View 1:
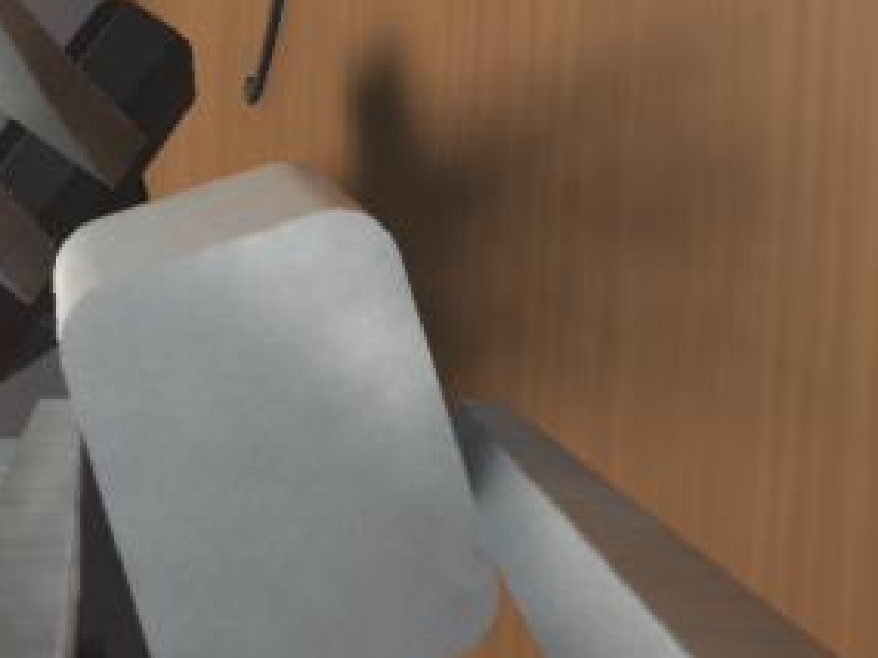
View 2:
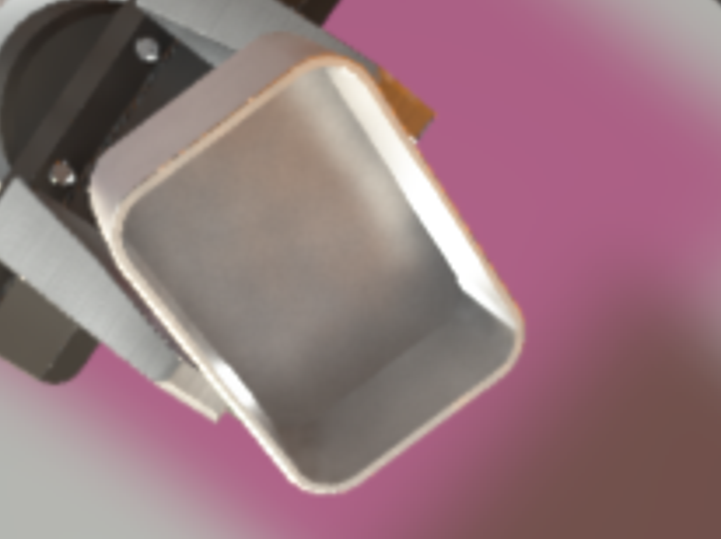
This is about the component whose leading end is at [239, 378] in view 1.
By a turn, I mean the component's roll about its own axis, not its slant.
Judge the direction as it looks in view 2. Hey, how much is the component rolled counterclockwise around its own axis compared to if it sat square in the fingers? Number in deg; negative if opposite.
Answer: -17
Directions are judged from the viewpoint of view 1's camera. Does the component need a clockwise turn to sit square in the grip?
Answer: yes
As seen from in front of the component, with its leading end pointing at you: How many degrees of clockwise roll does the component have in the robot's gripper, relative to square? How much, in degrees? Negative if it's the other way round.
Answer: 17
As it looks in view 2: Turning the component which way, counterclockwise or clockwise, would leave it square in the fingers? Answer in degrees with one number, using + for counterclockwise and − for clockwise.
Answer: 17
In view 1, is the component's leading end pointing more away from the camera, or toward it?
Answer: away
